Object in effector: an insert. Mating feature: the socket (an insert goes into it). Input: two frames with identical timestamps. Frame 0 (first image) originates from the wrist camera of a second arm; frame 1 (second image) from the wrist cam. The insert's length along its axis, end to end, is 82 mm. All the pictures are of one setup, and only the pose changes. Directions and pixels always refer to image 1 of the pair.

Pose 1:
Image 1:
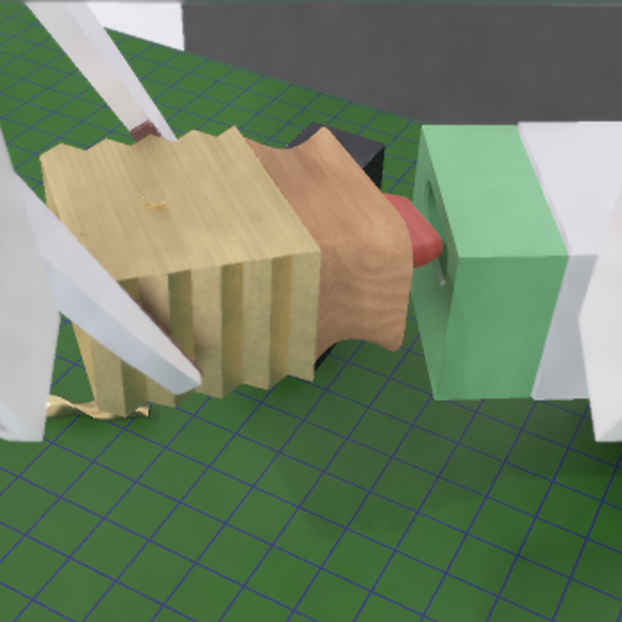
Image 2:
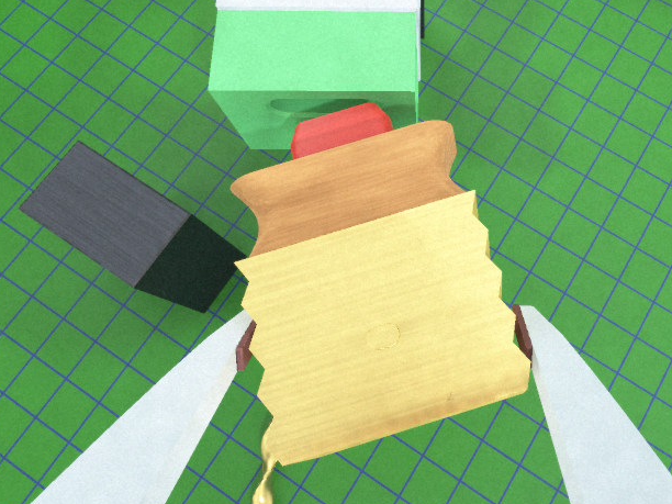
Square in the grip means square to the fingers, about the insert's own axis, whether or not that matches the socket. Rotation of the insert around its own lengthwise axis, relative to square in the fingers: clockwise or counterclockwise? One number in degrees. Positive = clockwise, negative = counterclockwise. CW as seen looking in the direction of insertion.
-6.1
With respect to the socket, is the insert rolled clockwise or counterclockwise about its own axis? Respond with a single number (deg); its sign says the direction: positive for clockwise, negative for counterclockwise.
-5.6
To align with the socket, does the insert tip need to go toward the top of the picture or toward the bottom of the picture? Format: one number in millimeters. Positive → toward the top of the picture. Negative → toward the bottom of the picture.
-1.4
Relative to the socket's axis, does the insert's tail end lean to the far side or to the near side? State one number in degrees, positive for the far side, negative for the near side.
-14.5
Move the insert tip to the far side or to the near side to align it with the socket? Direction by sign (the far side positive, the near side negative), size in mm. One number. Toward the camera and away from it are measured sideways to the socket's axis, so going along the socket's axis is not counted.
5.2
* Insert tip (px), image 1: (421, 226)
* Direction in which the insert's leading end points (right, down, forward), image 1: [0.93, -0.19, 0.31]

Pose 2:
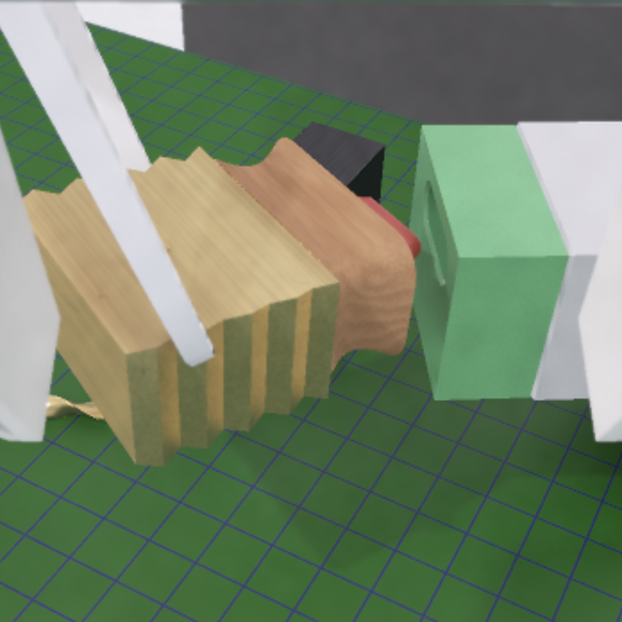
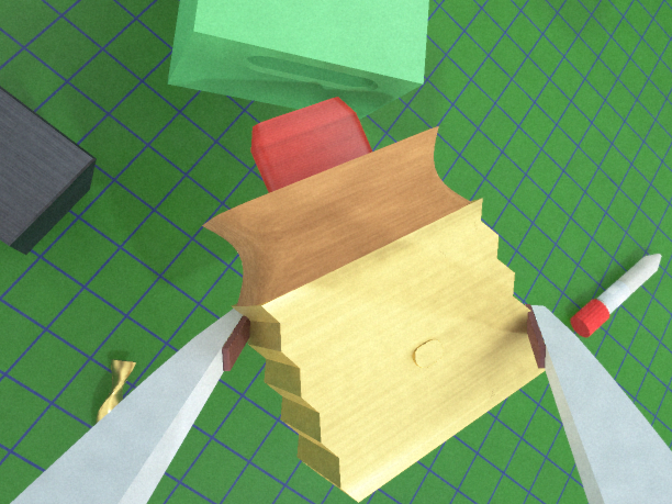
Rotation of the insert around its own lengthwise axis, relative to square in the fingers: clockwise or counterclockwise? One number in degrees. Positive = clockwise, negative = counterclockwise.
29.0
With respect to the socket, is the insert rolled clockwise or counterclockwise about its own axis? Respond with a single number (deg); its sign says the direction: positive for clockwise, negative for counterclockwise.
-0.8
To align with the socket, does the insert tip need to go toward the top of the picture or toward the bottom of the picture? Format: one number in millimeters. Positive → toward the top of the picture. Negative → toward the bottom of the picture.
-1.5
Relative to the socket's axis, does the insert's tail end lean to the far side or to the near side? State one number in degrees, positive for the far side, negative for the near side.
-25.6
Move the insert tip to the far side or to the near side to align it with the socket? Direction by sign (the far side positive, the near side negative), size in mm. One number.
-2.5
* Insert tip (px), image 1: (392, 226)
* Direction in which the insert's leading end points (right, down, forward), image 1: [0.83, -0.35, 0.44]

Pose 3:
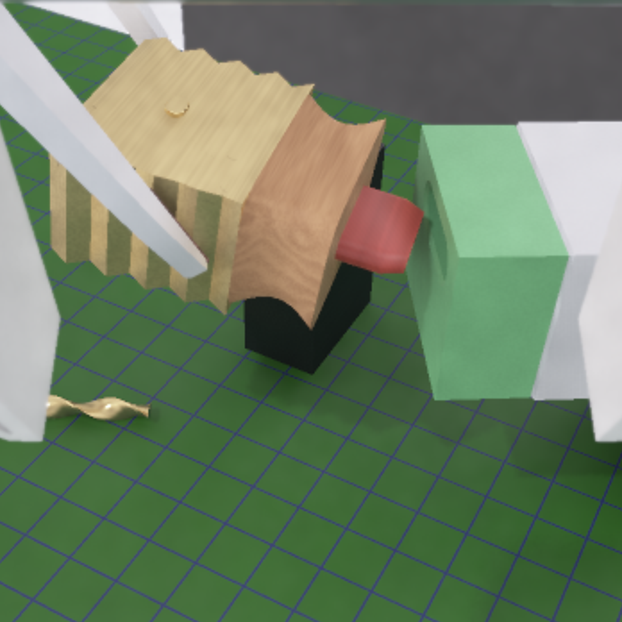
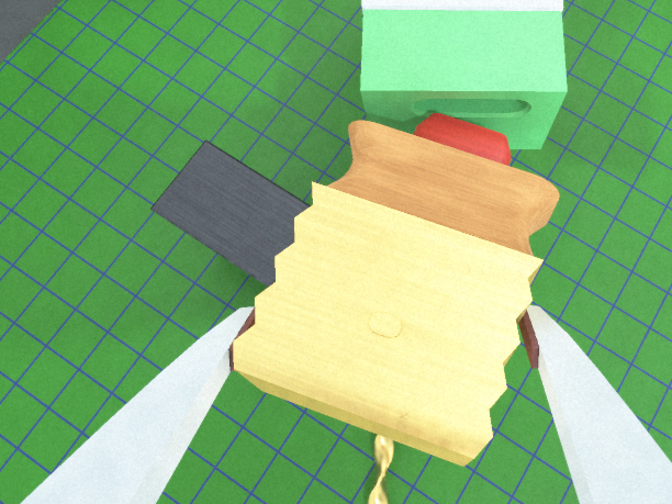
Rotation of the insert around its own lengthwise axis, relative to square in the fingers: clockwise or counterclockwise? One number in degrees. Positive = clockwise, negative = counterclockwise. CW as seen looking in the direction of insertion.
1.6
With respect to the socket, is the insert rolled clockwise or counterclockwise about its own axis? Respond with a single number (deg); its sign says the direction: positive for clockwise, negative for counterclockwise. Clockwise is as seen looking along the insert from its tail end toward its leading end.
0.0
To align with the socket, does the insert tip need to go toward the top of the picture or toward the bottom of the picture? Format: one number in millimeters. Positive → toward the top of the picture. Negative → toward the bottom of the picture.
2.4
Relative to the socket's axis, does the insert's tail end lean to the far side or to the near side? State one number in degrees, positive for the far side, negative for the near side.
11.0
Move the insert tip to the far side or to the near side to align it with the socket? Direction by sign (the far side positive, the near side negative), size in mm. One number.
-2.3
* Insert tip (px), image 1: (414, 242)
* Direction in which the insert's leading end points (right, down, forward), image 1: [0.95, 0.32, -0.05]

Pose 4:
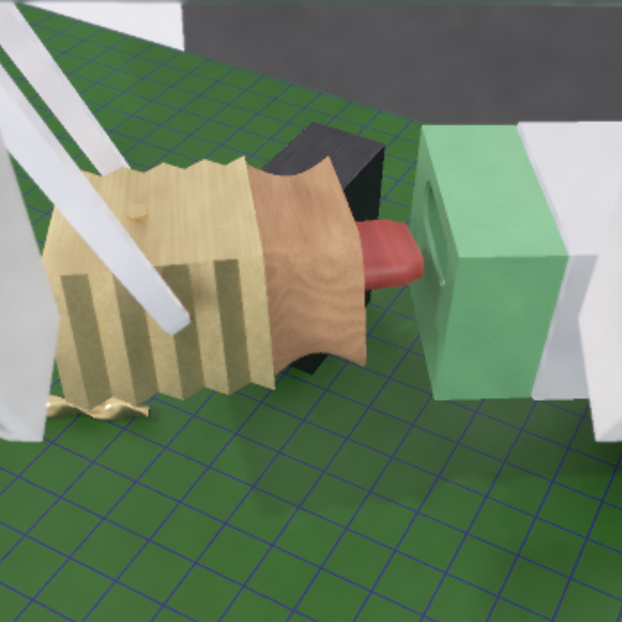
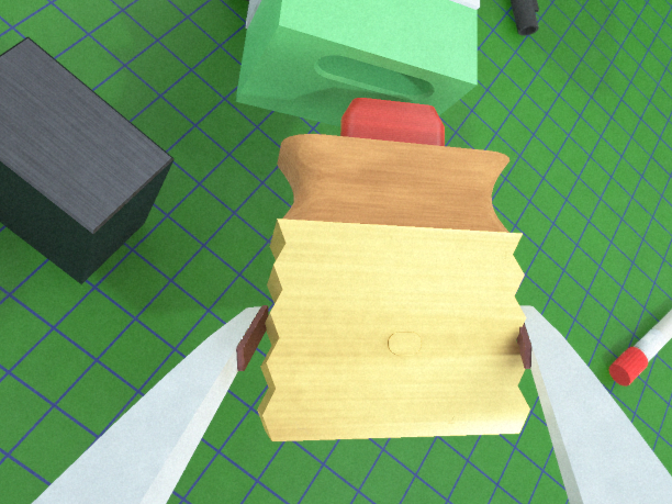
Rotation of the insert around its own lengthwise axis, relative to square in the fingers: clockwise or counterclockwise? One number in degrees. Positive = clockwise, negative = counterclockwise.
15.6
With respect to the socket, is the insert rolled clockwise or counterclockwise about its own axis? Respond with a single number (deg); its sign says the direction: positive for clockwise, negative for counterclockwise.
-12.1
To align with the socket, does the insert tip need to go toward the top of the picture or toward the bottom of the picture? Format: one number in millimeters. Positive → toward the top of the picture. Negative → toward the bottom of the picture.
4.1
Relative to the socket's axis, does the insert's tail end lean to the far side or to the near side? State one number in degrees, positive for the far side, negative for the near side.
-0.9
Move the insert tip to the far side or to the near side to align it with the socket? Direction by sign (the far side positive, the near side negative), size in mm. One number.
4.4
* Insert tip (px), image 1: (413, 249)
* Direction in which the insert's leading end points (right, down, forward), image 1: [0.99, -0.11, 0.09]
